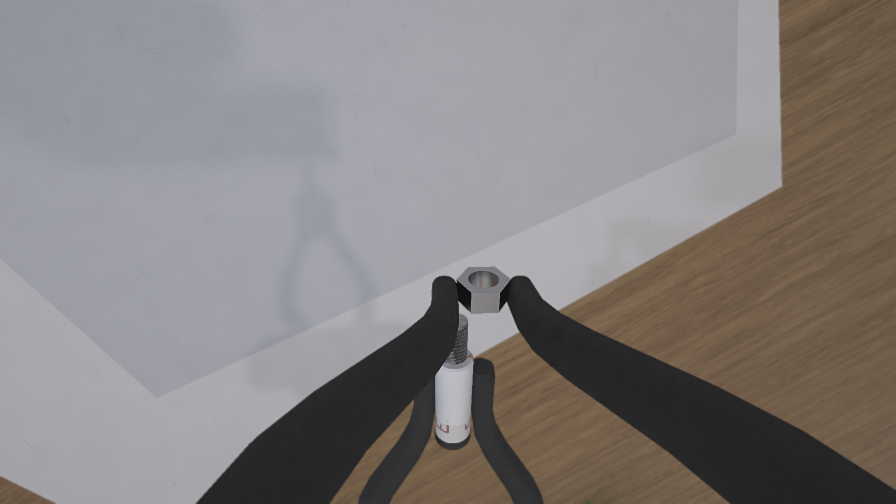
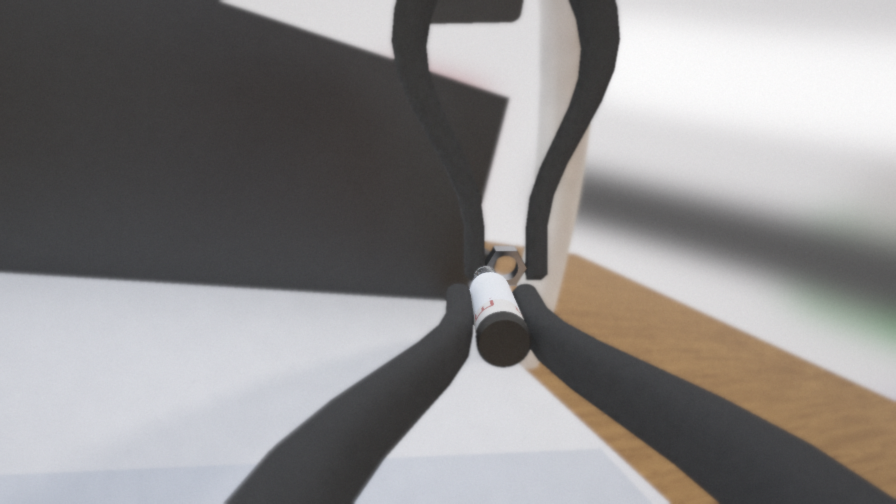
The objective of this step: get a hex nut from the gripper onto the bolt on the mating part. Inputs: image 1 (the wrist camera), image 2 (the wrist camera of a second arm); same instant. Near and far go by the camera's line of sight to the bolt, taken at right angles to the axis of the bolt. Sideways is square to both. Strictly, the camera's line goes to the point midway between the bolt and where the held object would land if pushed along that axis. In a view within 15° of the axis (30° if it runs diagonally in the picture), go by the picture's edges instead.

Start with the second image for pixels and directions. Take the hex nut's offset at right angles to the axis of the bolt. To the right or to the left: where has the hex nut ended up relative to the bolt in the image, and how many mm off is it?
To the right, 7.3 mm
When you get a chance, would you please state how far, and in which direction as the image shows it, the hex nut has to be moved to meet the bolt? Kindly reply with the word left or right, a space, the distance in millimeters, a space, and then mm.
left 7.3 mm
